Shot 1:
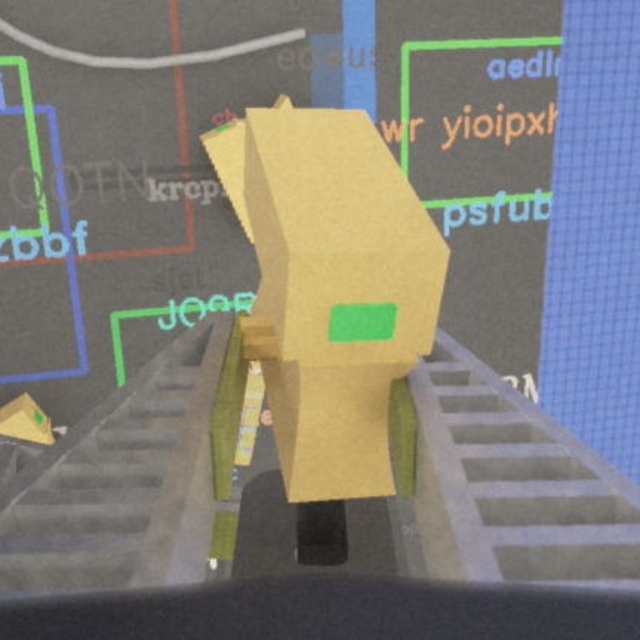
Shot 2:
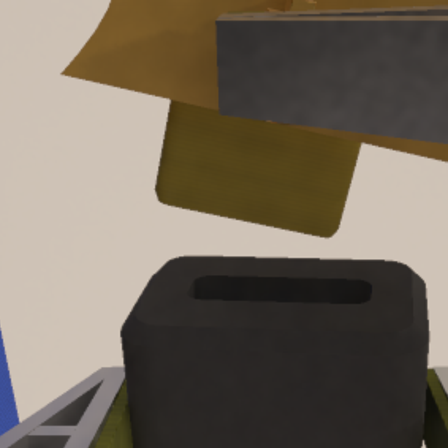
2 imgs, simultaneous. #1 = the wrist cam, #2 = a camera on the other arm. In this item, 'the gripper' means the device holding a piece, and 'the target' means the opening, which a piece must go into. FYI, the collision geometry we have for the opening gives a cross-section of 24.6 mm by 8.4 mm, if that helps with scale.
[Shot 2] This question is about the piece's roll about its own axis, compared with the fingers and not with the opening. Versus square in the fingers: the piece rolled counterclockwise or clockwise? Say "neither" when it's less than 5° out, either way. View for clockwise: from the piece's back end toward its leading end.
Counterclockwise
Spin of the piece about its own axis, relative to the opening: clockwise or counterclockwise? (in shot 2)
Counterclockwise
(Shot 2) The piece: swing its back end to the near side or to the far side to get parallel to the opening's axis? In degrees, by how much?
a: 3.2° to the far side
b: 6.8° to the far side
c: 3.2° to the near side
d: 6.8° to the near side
c
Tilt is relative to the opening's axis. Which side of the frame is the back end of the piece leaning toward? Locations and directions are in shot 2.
Right
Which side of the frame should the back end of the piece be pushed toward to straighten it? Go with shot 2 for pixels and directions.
Left
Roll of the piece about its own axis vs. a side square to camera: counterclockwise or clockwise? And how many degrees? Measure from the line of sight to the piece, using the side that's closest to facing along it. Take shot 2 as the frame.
5.5° counterclockwise
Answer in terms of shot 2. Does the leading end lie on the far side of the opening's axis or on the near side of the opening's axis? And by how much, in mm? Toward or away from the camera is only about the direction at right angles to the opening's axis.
1.6 mm to the near side
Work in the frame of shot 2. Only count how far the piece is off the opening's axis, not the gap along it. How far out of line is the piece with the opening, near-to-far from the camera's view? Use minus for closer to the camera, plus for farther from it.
-1.6 mm
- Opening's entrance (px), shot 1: [321, 521]
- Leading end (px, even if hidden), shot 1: [307, 451]
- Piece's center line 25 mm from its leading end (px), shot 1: [318, 328]
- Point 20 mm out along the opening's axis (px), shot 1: [319, 414]
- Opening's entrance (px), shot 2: [280, 289]
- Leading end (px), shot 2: [245, 214]
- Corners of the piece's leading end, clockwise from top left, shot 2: [159, 188], [327, 223], [333, 240], [156, 203]
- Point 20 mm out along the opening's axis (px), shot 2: [277, 140]
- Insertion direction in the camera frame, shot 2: [0.02, 0.88, 0.48]
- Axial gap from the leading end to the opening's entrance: 11.2 mm
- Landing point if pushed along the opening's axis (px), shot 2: [248, 295]
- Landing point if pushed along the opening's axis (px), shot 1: [308, 509]
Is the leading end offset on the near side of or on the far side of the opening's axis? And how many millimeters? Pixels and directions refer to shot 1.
4.0 mm to the far side
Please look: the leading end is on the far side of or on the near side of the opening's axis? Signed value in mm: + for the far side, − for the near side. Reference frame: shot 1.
4.0
